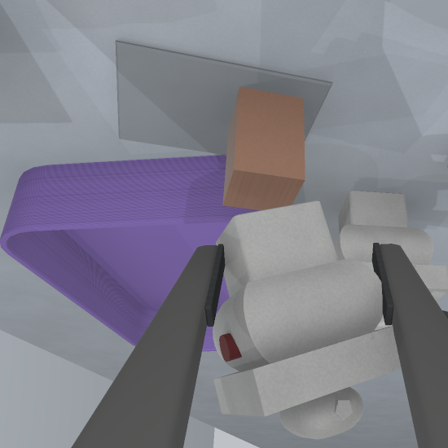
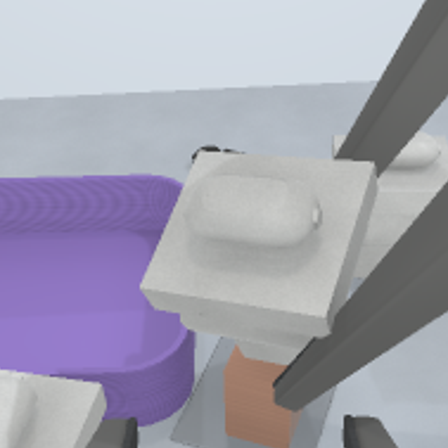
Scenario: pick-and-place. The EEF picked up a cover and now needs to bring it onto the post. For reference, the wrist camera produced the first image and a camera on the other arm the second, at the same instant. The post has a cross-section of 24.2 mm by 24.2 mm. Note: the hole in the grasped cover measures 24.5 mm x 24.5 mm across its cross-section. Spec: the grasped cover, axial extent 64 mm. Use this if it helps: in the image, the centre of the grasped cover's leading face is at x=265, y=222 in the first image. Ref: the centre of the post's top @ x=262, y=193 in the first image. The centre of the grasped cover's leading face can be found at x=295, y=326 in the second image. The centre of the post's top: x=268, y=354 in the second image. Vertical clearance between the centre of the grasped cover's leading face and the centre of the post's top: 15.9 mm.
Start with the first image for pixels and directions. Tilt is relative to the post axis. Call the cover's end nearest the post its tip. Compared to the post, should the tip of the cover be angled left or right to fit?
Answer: Right.

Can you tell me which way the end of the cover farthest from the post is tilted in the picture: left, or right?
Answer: Right

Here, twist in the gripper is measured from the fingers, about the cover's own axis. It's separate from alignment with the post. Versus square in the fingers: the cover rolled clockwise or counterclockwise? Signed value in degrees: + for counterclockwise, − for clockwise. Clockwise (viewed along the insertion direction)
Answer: -20.4

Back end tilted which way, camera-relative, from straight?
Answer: Away from the camera.

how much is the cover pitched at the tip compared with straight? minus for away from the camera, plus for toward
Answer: +13.3°

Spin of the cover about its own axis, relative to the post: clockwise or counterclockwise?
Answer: Clockwise

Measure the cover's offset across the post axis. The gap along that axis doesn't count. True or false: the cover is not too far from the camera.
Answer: True

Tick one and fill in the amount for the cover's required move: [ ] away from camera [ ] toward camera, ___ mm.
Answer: Away from camera, 8.5 mm

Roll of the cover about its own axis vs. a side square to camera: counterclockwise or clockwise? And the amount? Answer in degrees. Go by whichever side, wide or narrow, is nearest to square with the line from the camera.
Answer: 20.6° clockwise

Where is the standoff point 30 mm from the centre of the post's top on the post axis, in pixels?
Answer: x=259, y=273

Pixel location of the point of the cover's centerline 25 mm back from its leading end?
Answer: x=287, y=298

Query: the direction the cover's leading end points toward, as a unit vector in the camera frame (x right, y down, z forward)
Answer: [-0.28, -0.92, 0.26]

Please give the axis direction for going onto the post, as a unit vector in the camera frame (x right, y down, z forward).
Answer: [0.00, -0.86, 0.50]

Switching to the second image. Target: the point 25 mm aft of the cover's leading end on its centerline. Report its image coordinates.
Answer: x=278, y=284

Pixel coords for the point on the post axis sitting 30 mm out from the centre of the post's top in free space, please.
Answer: x=270, y=287

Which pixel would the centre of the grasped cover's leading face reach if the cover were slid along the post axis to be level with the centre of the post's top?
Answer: x=292, y=359

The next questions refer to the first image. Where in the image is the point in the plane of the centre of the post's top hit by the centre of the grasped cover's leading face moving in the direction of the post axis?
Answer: x=266, y=180
